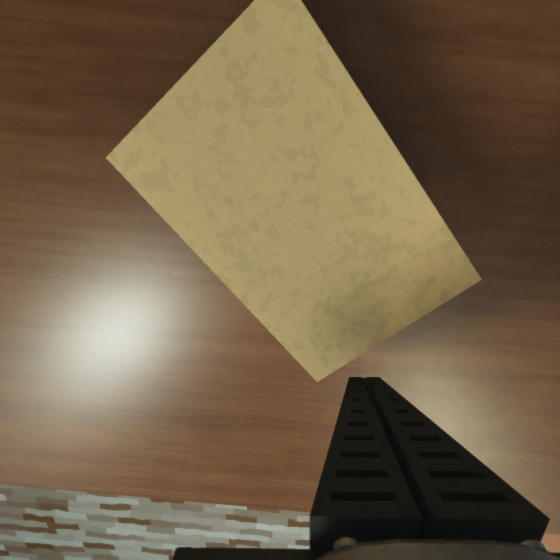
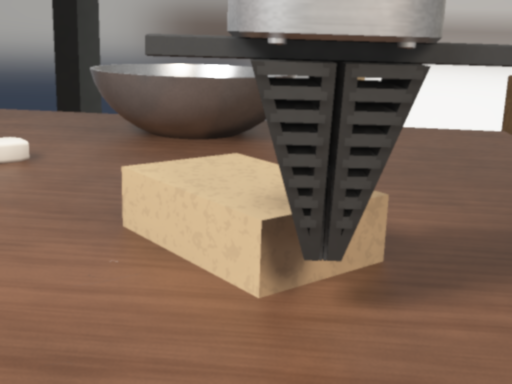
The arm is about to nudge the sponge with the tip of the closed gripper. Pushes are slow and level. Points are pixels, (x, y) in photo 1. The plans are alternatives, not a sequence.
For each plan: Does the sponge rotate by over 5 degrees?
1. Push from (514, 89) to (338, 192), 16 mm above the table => No.
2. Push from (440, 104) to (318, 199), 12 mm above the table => No.
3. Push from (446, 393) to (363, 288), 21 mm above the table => No.
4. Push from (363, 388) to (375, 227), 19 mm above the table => Yes.
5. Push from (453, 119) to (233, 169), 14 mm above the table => Yes.
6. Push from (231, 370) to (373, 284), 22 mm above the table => Yes.
